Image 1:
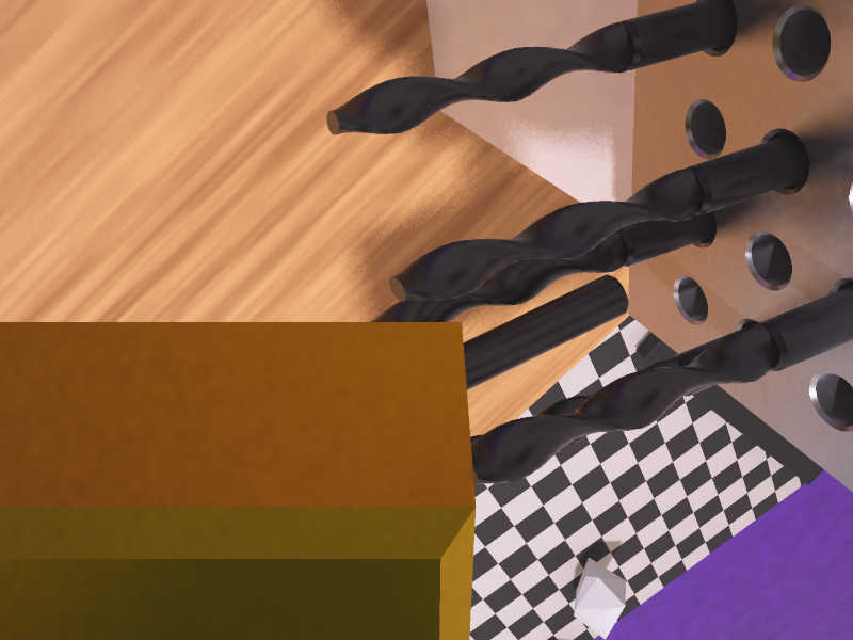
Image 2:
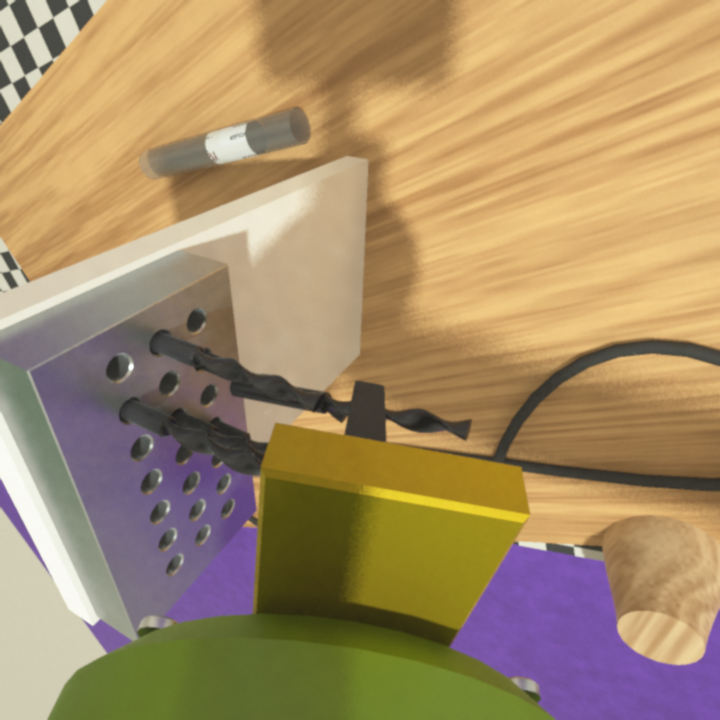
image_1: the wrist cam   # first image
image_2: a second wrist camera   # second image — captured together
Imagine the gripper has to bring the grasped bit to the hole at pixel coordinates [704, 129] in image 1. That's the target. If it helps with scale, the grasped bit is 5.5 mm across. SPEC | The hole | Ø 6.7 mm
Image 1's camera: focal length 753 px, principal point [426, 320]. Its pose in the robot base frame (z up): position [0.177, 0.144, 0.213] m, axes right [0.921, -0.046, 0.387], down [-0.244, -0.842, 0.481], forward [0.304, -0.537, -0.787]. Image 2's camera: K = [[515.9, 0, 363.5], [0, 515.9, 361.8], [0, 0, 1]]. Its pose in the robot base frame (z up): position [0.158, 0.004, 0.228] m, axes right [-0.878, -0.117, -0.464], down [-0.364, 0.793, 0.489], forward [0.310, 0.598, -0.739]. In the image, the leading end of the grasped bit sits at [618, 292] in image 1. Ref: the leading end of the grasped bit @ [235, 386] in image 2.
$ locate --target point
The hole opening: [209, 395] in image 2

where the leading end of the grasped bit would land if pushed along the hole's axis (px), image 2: [185, 366]
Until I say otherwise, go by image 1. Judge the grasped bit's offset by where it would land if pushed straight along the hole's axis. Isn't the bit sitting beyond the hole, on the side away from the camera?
Yes
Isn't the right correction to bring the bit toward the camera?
Yes
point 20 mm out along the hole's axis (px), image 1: [569, 171]
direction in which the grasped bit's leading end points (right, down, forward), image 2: [-0.90, -0.13, 0.41]
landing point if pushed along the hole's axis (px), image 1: [730, 252]
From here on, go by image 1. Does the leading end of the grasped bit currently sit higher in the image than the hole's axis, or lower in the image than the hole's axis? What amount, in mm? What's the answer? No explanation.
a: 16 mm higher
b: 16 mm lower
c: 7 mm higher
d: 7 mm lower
b
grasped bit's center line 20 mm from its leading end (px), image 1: [477, 360]
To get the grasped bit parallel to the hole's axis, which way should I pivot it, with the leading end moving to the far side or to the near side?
far side
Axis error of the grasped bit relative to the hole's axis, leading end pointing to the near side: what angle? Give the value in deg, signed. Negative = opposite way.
8
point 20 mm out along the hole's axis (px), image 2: [262, 417]
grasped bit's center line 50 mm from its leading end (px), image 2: [411, 419]
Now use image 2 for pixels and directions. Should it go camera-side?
No.
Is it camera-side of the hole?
Yes.
